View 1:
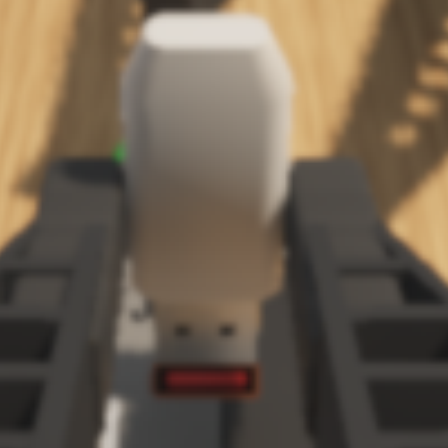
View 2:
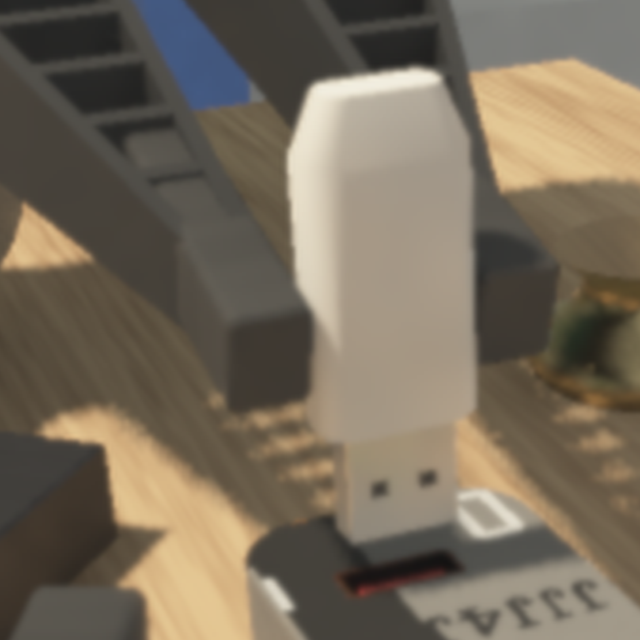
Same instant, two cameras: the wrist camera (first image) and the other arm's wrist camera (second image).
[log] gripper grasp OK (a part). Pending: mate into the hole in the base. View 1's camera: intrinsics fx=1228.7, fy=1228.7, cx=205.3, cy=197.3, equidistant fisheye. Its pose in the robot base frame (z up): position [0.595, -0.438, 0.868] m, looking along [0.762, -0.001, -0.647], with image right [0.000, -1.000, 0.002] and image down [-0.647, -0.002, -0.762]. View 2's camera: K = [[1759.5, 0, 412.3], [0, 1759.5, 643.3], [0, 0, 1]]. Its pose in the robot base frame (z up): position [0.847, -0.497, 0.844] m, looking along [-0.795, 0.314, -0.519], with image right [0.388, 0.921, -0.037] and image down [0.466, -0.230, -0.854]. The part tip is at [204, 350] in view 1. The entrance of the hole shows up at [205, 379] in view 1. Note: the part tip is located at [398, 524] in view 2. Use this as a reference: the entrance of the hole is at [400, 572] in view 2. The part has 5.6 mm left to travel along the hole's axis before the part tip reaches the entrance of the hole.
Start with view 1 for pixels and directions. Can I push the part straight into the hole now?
Yes. It's lined up and straight, so push it straight in.

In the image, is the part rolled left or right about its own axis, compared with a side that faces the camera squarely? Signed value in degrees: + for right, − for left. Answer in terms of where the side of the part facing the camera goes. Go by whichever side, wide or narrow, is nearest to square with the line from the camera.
0
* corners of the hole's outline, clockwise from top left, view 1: [155, 364], [255, 364], [256, 394], [154, 394]
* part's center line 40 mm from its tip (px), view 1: [206, 74]
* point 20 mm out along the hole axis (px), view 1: [205, 262]
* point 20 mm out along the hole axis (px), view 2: [391, 397]
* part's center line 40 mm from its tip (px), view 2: [378, 139]
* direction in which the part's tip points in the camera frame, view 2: [0.04, 0.85, 0.52]
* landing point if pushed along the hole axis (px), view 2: [400, 571]
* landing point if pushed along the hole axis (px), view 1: [204, 380]
